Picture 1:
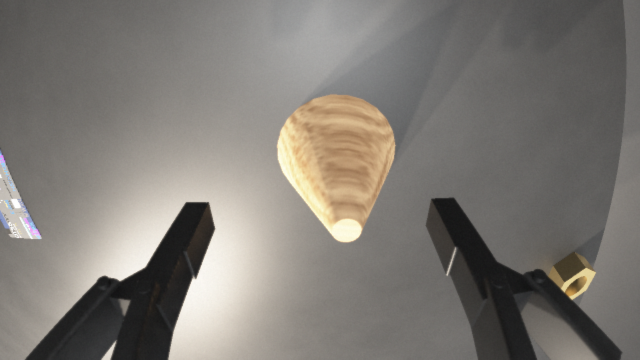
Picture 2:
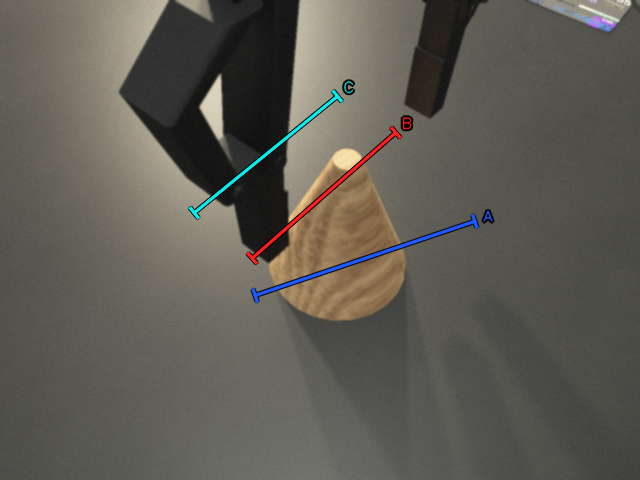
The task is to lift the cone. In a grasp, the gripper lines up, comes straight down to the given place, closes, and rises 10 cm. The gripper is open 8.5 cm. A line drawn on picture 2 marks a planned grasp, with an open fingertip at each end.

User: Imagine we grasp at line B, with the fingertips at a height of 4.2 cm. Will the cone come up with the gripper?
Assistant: Yes
